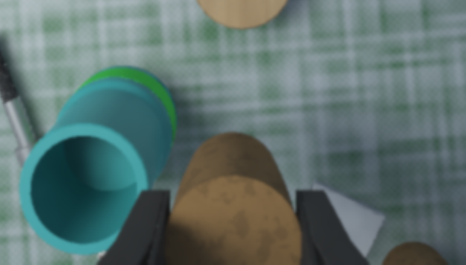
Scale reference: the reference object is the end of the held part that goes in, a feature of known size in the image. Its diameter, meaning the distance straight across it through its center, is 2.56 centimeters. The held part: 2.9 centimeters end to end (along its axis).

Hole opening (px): (83, 189)
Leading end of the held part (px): (232, 177)
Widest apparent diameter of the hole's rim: 109 px
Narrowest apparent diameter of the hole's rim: 106 px
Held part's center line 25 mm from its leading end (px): (232, 233)
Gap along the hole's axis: 0.0005 m
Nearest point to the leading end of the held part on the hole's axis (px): (83, 190)
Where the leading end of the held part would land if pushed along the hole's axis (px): (233, 176)
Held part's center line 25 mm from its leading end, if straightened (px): (231, 229)
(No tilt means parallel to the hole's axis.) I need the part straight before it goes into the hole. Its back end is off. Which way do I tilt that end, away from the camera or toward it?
Toward the camera.
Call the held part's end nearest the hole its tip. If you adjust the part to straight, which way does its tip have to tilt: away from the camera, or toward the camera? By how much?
Away from the camera, 2 degrees
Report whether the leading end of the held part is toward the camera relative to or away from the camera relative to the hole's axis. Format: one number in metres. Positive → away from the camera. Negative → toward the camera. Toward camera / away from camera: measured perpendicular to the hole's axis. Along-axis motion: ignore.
-0.0138
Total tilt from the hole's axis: 2 deg
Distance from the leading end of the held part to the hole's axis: 0.0369 m
